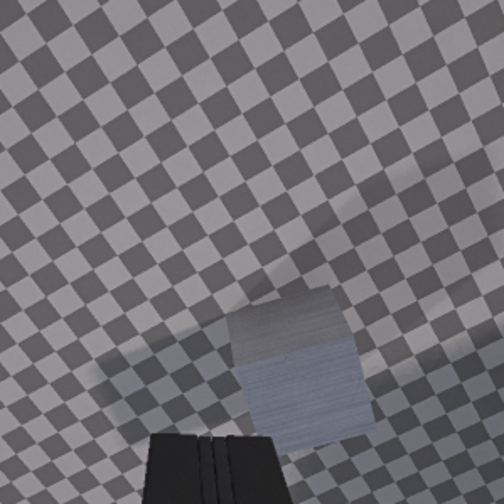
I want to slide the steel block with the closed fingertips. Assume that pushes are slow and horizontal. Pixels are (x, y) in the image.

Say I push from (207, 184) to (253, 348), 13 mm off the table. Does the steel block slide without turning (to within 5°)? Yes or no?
No
